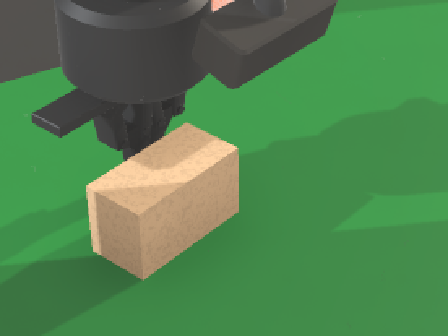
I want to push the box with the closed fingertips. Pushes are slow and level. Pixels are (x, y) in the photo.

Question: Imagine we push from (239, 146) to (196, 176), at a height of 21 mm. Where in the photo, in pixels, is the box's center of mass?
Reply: (165, 199)

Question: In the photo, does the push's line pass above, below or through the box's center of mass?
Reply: Through it

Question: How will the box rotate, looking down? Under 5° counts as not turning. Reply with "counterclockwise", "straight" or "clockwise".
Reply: straight
